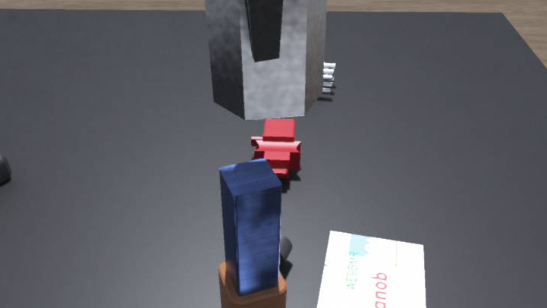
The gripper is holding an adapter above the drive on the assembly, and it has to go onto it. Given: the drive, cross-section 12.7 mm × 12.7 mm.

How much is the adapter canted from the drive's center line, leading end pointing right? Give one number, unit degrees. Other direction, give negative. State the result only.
1

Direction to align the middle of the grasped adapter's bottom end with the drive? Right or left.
Left

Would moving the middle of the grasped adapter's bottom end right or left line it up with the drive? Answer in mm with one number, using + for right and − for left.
-4.6

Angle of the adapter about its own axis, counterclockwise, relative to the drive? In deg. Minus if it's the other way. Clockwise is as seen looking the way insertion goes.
-14

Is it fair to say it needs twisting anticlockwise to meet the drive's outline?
Yes

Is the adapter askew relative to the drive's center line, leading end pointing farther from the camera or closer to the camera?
Closer

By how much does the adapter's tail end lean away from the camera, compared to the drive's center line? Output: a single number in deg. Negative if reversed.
4

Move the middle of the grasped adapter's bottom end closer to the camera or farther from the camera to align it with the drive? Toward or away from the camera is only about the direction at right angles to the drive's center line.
Closer

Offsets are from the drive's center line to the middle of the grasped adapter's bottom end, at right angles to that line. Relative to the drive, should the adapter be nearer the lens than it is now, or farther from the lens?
Nearer

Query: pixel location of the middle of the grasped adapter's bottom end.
(268, 98)

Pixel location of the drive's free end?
(249, 176)

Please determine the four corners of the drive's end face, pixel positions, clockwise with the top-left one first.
(218, 167), (264, 157), (283, 185), (233, 196)

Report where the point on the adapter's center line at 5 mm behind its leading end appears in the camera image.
(267, 78)

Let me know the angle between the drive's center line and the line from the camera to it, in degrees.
54 degrees

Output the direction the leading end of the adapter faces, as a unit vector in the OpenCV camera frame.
[0.07, 0.83, 0.56]

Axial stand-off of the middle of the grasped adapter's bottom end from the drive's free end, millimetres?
17.8 mm

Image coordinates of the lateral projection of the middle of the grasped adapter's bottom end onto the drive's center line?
(248, 113)

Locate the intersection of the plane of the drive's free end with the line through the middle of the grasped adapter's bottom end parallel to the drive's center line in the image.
(267, 160)

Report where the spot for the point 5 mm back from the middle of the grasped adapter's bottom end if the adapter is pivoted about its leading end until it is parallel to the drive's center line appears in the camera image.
(268, 78)
